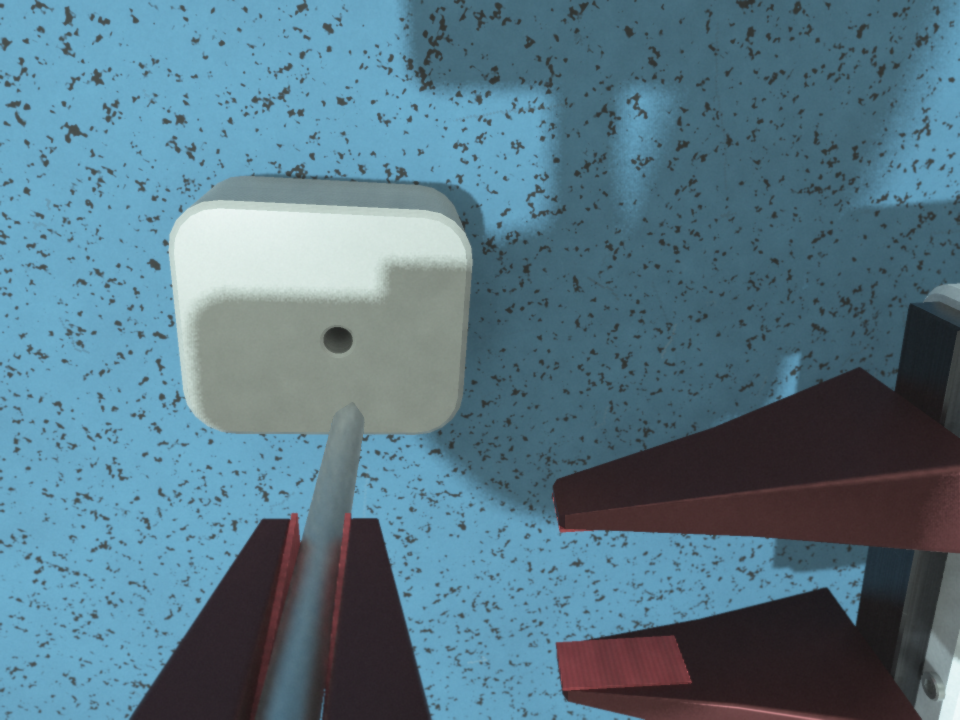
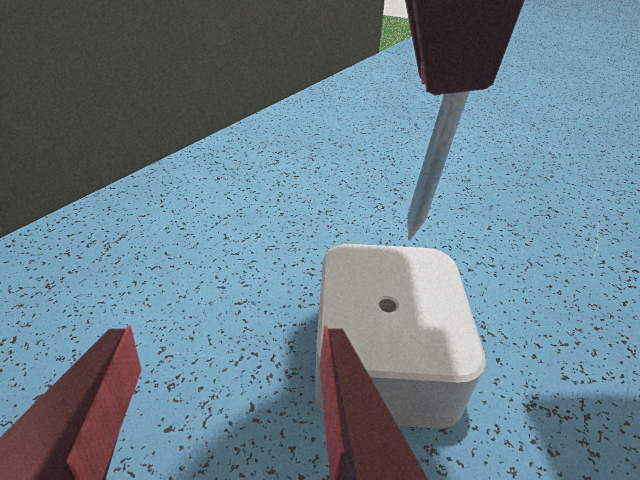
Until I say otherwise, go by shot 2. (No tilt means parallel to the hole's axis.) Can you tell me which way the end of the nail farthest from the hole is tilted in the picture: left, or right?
Right
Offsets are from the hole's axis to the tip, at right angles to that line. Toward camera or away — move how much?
4 mm away from the camera.
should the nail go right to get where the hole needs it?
no
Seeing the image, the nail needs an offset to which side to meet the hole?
The left
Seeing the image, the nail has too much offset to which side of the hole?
The right
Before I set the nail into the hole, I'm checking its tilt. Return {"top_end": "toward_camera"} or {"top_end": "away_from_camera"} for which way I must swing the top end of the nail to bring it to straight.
{"top_end": "toward_camera"}
